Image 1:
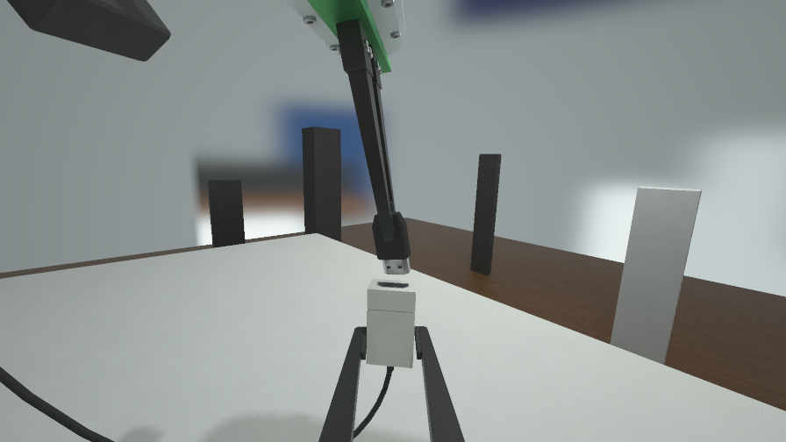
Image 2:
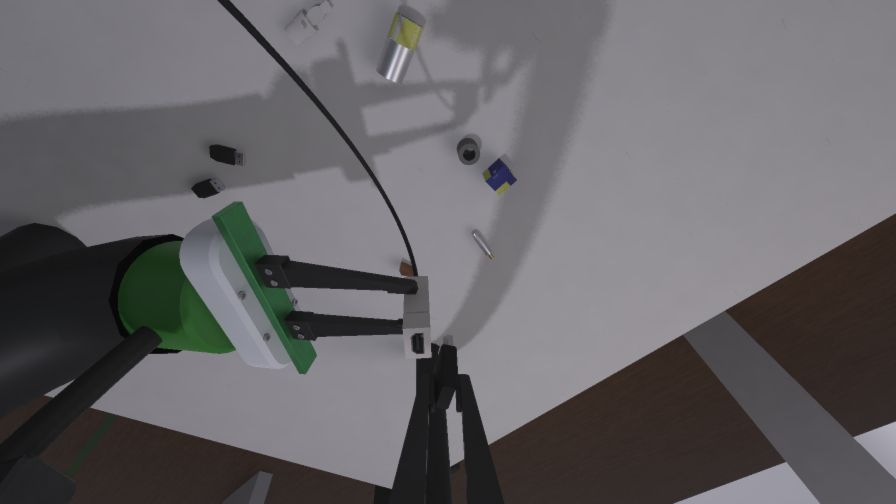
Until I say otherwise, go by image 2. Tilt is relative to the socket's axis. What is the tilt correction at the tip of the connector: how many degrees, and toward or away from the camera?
10.1° toward the camera

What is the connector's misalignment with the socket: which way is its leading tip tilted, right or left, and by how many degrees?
Right, 3.4 degrees

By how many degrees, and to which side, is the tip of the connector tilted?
3.4° to the right

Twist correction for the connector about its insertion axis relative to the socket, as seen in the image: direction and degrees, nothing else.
counterclockwise 15.1°

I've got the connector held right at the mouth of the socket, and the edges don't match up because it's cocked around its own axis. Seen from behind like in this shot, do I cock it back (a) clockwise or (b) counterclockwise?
b

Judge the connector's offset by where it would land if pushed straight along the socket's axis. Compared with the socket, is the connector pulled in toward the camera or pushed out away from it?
Pushed out

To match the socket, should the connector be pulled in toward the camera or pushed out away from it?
Pulled in

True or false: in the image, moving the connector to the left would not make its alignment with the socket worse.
True

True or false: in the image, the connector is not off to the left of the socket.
True
